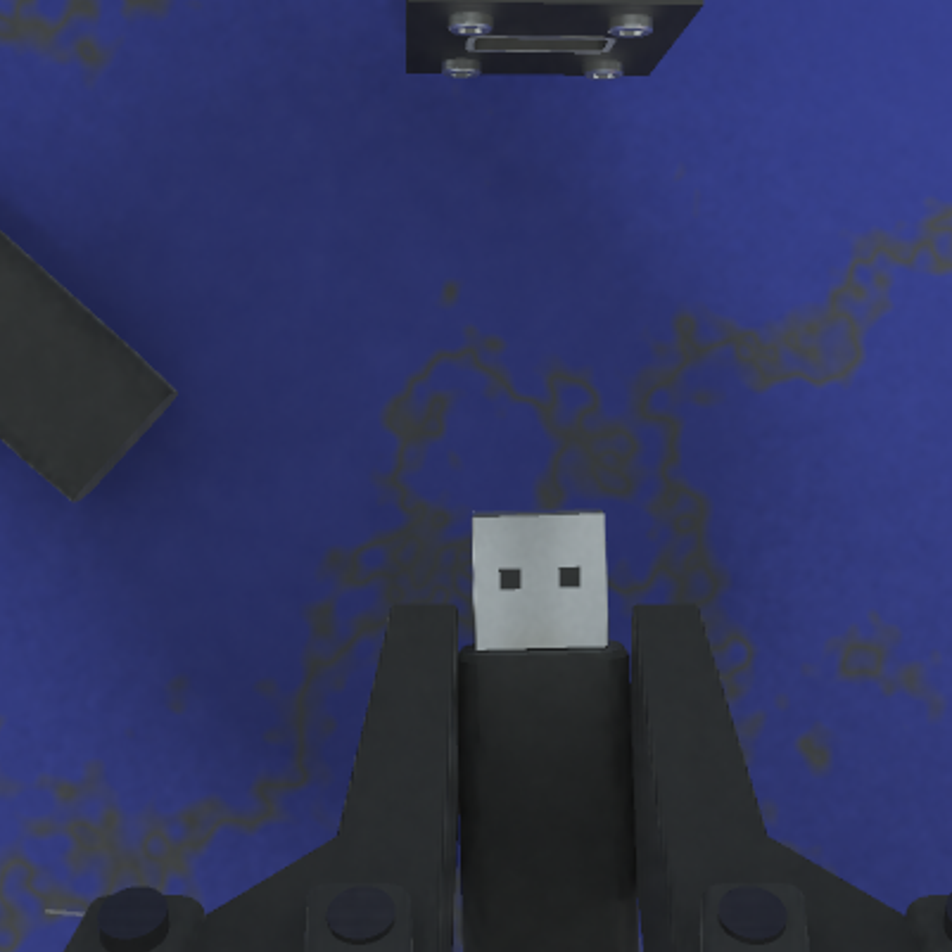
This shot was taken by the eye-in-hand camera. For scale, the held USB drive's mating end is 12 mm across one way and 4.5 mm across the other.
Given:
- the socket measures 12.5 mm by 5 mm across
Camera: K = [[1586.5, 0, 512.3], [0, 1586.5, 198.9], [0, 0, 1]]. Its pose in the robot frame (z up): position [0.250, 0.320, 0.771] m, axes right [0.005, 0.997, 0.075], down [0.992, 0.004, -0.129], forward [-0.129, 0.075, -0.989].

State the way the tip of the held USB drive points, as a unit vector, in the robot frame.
[-1.00, -0.02, 0.00]

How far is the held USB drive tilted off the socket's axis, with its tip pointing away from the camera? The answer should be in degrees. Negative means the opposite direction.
0

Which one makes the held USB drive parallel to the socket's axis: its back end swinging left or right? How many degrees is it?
Left, 1 degree

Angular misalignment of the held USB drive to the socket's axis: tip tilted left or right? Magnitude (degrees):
Left, 1 degree

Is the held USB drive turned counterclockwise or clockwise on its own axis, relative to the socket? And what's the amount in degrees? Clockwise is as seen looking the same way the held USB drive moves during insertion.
Counterclockwise, 4 degrees

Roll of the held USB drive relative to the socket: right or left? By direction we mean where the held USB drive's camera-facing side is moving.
Left

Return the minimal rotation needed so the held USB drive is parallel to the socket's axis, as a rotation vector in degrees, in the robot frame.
[0, 0, -1]

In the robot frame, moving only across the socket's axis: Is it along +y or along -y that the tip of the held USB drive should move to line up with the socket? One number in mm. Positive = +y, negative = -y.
0.7

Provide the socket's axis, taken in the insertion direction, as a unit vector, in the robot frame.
[-1.00, 0.00, 0.00]

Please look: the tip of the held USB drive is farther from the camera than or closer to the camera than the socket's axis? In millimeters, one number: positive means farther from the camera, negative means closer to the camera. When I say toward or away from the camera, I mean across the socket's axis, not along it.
-1.3

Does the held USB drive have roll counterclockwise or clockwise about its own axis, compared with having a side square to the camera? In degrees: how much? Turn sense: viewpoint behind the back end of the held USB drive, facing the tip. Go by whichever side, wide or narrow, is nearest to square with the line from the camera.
Clockwise, 1 degree

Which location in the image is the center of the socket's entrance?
(539, 44)

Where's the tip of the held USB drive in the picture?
(537, 511)

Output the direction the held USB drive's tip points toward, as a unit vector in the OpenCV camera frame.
[-0.03, -0.99, 0.13]

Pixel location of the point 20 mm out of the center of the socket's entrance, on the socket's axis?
(541, 254)

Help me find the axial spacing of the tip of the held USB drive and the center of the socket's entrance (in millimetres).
43.5 mm

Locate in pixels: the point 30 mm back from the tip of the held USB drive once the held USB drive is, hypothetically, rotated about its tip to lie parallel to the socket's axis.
(540, 857)

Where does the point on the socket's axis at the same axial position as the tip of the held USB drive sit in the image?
(543, 510)

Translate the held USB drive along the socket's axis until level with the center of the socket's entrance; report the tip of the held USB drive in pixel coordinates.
(534, 41)
